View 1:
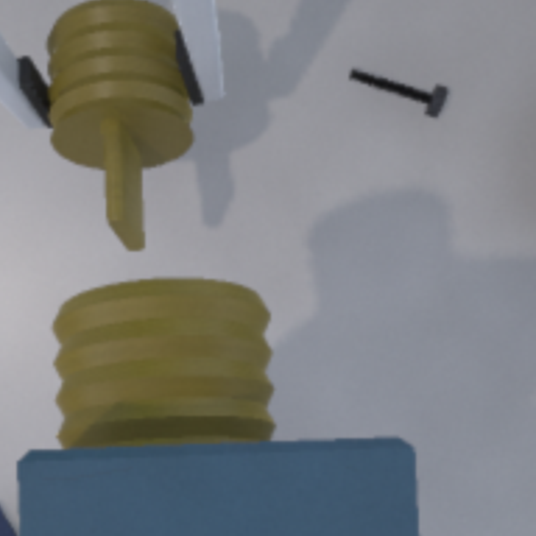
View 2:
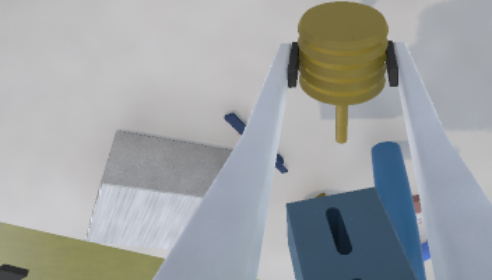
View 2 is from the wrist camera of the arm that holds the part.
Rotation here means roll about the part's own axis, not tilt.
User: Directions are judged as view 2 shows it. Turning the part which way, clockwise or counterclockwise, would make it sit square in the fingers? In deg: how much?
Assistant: 0°
